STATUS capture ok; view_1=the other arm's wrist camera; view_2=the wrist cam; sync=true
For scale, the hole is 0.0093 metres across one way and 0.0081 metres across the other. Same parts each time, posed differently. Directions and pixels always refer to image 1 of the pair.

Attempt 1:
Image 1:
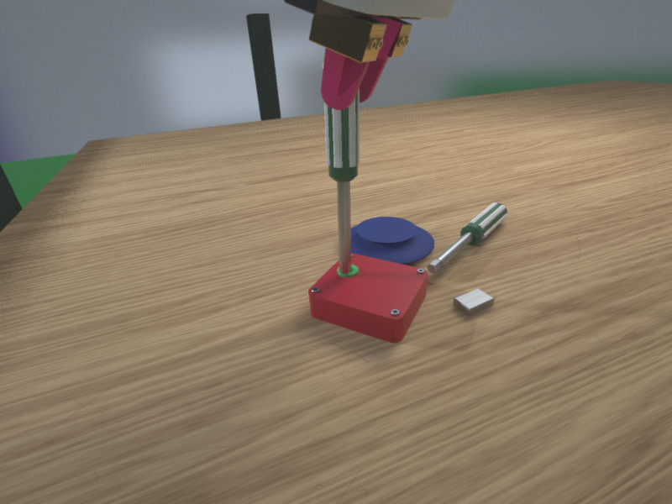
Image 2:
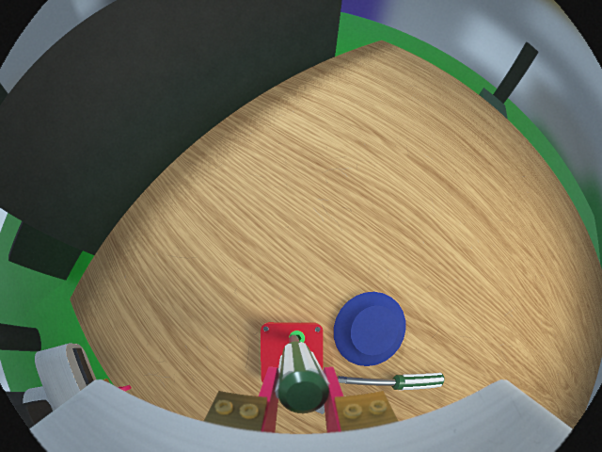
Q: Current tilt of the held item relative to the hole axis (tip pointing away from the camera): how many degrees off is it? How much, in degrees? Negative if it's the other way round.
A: -2

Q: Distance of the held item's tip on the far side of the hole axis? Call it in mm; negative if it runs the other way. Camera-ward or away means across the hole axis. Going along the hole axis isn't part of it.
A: -2.7

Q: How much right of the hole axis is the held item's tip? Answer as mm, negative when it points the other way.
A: -1.8

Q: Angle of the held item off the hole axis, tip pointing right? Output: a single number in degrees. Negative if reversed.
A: -1

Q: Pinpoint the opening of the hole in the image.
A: (347, 269)

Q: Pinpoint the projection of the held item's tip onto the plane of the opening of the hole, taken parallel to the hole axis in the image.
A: (345, 271)

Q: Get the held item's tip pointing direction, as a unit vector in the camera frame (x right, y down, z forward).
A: [0.03, 0.90, 0.44]

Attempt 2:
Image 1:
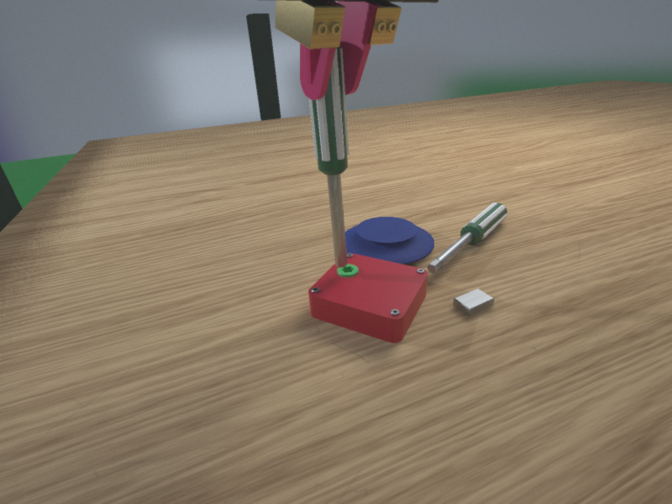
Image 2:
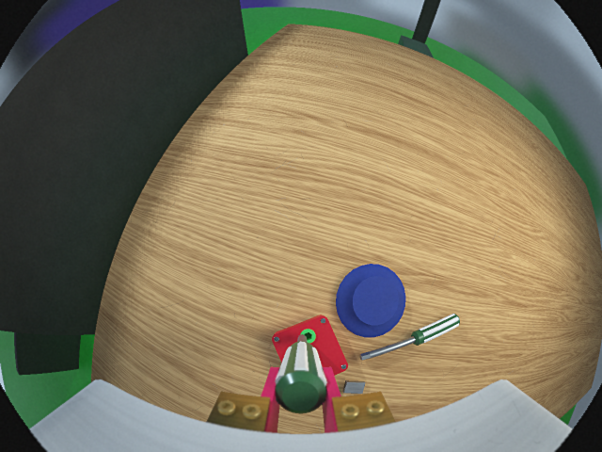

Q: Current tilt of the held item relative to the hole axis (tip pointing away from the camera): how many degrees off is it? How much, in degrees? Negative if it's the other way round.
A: 0

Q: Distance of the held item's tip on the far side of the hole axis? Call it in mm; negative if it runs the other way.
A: -4.2

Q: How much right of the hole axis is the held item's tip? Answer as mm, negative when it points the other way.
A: -4.5

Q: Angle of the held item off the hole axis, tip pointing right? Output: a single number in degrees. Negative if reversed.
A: 2

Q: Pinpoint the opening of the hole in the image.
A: (347, 269)

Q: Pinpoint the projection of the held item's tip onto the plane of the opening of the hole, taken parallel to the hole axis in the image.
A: (341, 272)

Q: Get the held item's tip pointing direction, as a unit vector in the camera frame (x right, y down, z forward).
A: [0.08, 0.88, 0.47]

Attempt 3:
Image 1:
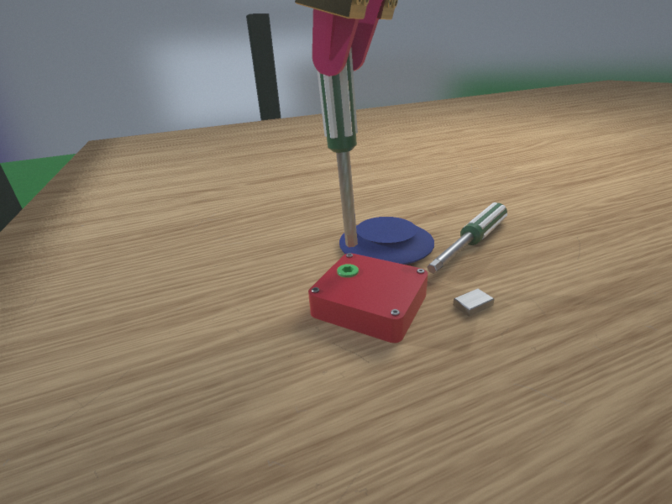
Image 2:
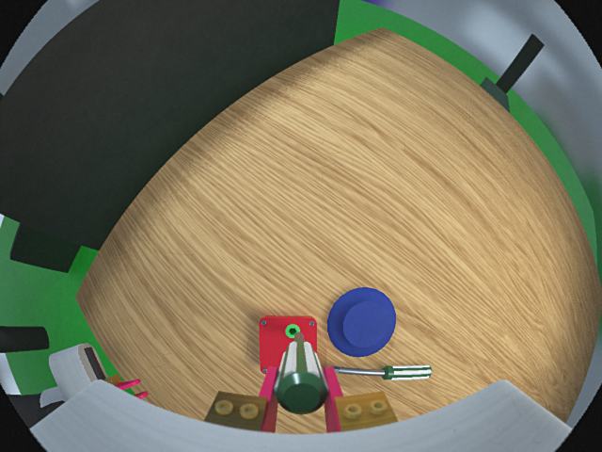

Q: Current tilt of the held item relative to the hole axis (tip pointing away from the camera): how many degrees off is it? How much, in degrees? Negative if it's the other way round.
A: -1

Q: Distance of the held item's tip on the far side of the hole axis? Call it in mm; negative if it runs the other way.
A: 5.7

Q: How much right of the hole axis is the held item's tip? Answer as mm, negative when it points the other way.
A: 3.6

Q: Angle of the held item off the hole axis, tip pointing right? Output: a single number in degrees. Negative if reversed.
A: 3

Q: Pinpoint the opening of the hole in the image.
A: (347, 269)

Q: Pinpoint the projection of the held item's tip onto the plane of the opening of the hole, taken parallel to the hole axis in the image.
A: (352, 265)

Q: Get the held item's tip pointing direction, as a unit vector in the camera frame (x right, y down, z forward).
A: [0.11, 0.88, 0.45]

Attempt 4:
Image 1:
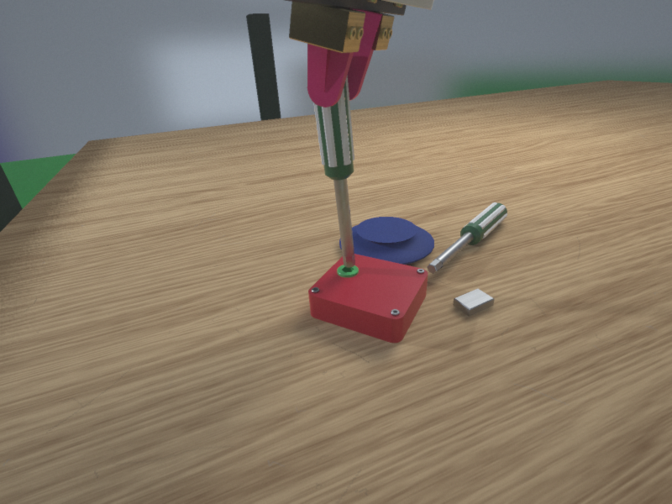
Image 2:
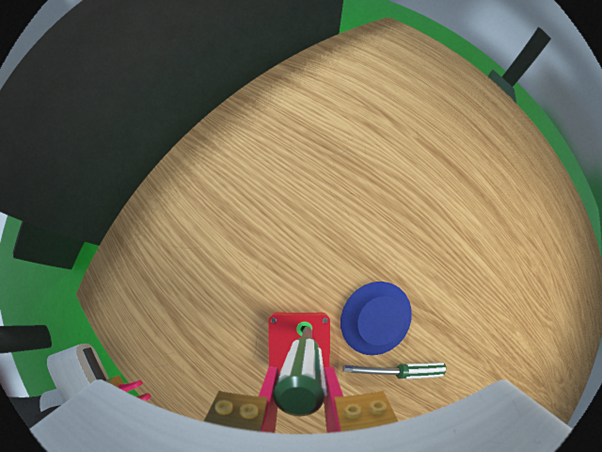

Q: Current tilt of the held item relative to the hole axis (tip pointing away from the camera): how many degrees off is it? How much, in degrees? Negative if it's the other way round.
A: 2

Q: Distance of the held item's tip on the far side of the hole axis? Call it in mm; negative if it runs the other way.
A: 2.7

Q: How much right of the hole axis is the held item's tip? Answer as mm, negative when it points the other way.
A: 1.5

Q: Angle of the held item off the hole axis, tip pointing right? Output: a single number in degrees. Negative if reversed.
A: 4

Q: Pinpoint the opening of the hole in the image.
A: (347, 269)

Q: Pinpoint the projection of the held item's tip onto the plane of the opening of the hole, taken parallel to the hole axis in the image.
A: (349, 267)

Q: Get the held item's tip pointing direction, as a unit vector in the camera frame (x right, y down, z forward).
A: [0.11, 0.86, 0.50]

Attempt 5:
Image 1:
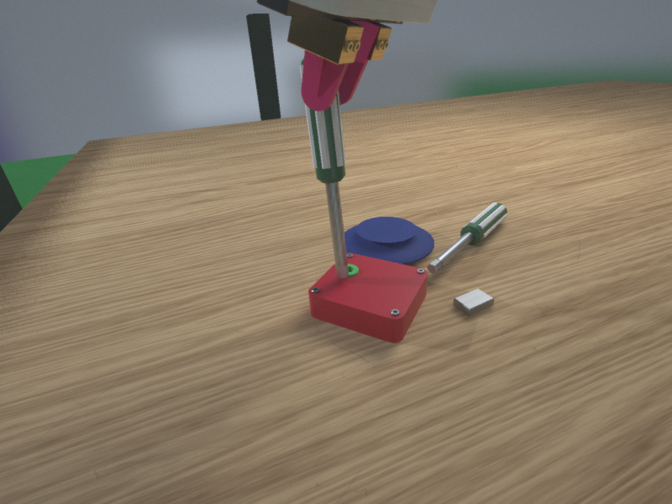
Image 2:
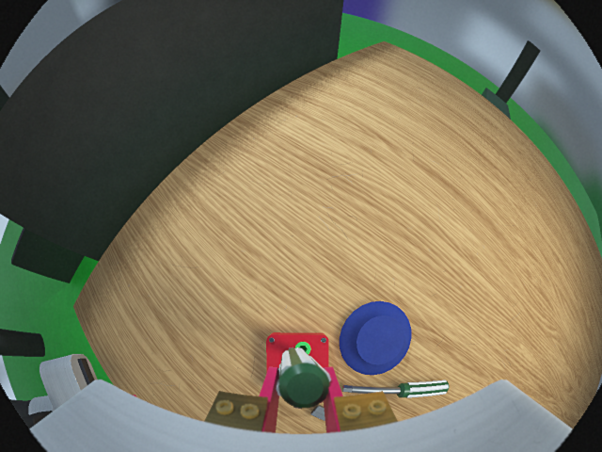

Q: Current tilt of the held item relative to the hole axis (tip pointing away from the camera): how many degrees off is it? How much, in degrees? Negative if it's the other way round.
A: -7

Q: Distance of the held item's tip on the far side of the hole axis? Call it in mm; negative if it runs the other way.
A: -10.4

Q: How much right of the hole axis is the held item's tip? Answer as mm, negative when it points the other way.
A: -3.7

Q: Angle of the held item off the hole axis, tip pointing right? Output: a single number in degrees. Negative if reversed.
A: 4

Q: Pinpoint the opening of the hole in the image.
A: (347, 269)

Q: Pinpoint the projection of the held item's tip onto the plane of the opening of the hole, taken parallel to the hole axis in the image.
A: (343, 277)

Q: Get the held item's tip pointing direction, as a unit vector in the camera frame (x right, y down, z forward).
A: [0.12, 0.92, 0.37]

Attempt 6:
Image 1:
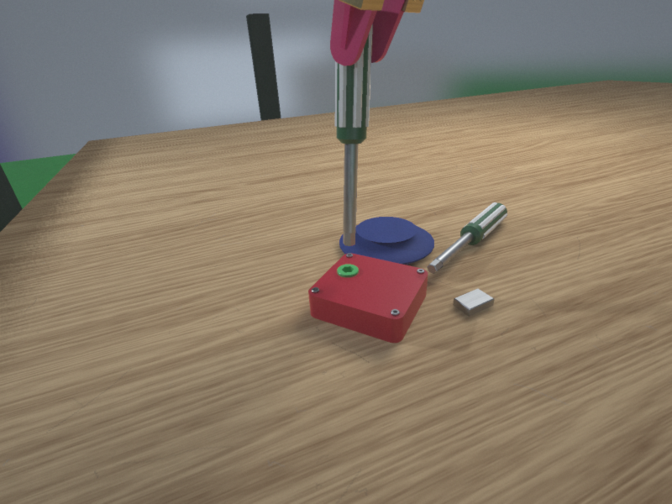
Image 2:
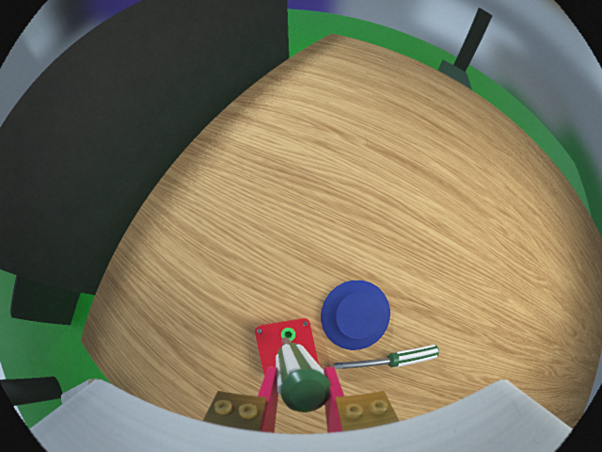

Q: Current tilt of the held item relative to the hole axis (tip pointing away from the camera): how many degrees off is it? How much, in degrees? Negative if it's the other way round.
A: -7

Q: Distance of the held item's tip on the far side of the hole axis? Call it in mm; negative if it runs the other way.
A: -3.1

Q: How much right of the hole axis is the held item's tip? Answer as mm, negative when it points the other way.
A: 1.7

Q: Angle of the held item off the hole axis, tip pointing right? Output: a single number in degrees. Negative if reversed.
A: -3

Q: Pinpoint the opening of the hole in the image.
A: (347, 269)

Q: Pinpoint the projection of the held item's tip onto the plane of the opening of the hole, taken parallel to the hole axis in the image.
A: (350, 271)

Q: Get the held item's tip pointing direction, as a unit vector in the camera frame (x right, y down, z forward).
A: [0.00, 0.93, 0.37]
